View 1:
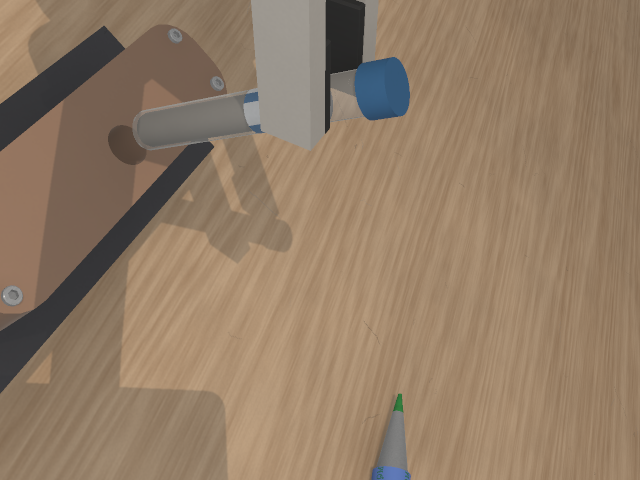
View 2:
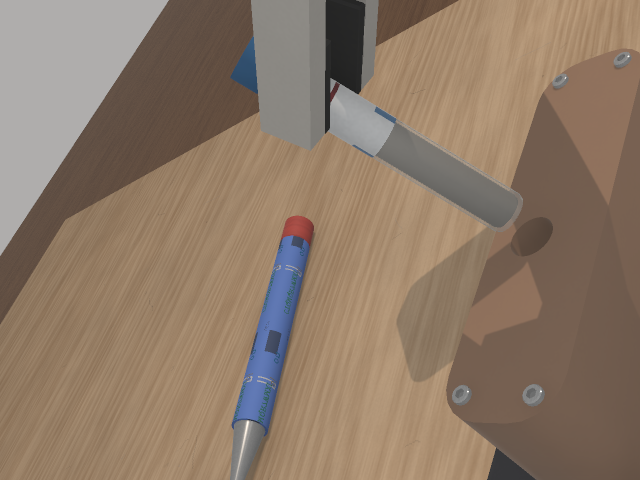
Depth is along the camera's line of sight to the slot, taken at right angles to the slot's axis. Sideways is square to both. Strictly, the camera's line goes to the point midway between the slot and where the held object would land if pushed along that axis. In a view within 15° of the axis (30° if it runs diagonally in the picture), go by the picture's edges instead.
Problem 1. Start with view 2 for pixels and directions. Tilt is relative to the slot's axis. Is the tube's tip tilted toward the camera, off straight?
Yes.

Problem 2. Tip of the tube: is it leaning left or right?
Right.

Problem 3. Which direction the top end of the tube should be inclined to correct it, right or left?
It should be inclined to the right.
